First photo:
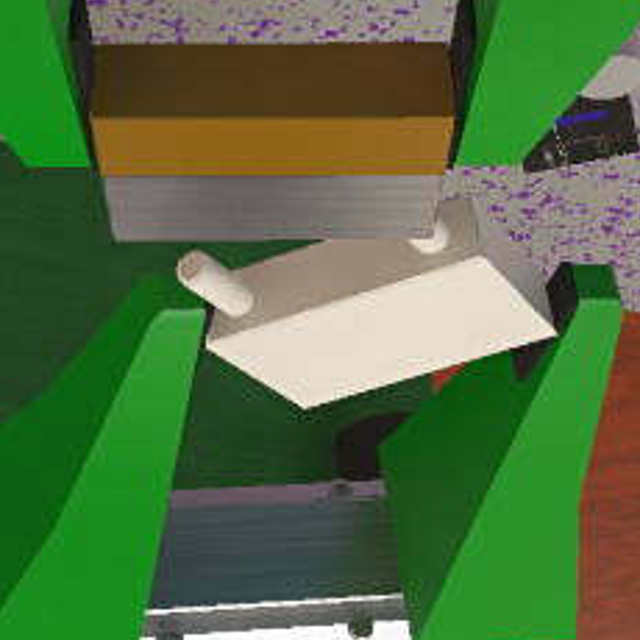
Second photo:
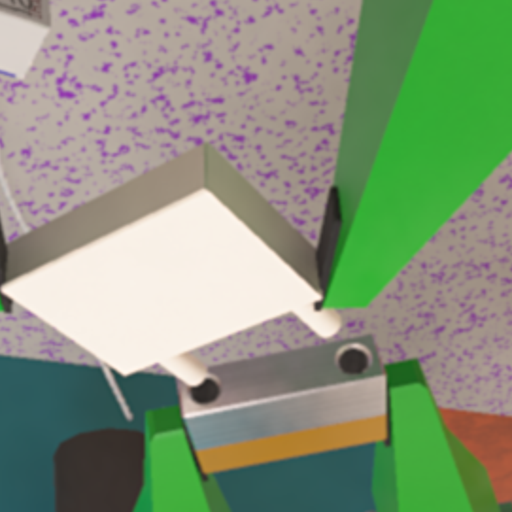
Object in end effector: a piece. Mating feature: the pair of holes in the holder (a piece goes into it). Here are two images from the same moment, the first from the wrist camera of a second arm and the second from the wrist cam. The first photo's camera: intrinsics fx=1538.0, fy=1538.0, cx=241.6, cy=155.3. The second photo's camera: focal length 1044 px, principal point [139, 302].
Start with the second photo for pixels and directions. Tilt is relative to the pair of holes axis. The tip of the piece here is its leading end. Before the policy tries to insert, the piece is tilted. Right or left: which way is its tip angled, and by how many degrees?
Right, 25.8 degrees
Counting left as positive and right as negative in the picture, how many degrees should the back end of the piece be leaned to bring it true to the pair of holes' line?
-25.8°
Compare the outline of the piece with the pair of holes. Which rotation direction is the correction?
Counterclockwise
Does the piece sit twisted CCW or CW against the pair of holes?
It sits twisted 6.8° CW.
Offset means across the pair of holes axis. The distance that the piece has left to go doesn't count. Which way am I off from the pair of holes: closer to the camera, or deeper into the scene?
Deeper into the scene.
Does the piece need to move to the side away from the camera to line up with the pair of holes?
No
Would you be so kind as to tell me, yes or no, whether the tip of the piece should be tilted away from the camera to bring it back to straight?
Yes
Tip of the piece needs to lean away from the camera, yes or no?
Yes
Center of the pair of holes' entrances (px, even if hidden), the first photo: [272, 205]
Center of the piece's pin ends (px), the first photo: [289, 233]
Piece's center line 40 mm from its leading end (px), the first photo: [416, 337]
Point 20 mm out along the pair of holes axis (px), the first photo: [272, 289]
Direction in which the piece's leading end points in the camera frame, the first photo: [-0.45, -0.39, -0.80]
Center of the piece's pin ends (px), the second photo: [262, 351]
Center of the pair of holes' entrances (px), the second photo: [278, 374]
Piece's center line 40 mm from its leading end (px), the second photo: [108, 226]
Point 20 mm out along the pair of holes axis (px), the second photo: [266, 312]
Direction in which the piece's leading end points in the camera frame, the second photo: [0.61, 0.47, 0.64]
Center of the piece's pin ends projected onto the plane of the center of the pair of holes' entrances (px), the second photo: [266, 373]
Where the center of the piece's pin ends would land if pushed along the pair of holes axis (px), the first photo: [289, 200]
